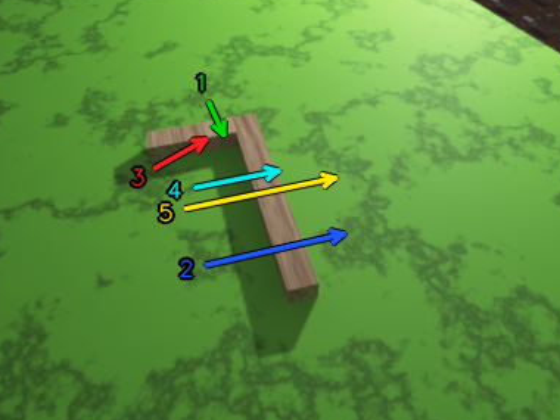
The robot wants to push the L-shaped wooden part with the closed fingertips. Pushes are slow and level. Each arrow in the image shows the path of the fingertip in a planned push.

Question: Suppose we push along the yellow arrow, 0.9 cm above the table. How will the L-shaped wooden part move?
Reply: It slides, and turns counterclockwise by about 30° (seen from above).
